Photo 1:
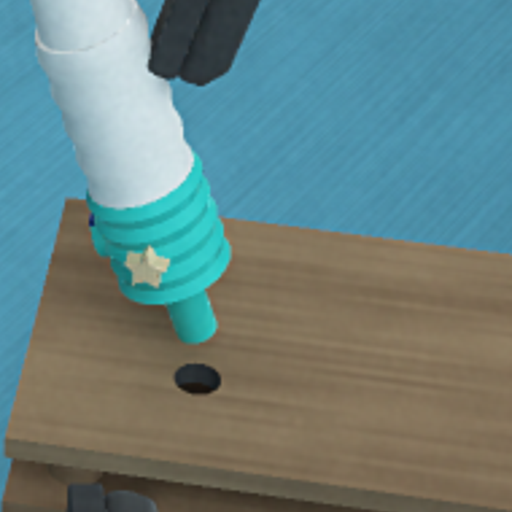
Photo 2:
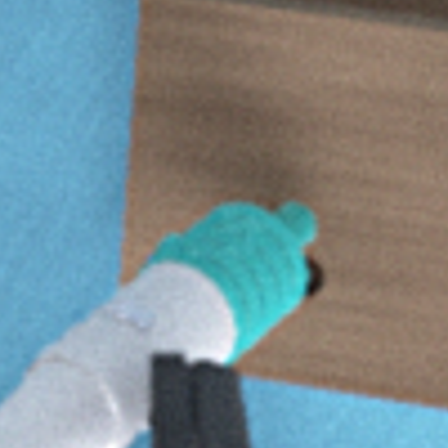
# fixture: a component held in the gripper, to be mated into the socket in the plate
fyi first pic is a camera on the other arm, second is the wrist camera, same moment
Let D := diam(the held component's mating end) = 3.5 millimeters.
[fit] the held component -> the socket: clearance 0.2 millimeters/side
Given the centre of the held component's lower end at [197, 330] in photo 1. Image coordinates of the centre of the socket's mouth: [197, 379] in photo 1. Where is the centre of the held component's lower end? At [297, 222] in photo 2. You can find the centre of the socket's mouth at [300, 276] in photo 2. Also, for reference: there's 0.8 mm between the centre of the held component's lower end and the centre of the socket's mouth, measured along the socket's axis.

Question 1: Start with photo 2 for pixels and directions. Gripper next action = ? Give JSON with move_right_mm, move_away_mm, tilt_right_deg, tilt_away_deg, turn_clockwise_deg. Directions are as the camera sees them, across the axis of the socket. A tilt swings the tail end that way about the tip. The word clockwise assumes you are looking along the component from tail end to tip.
{"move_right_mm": 1.4, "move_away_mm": 5.2, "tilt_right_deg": 21, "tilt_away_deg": -5, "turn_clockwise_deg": 0}
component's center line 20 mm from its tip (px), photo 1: [130, 144]
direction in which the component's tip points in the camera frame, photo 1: [0.35, 0.66, 0.66]
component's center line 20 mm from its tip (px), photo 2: [161, 334]
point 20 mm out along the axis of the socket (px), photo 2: [261, 410]
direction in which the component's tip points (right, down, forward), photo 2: [0.58, -0.48, 0.66]
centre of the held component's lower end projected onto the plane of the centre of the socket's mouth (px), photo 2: [299, 217]
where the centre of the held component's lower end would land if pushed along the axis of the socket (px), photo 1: [196, 337]
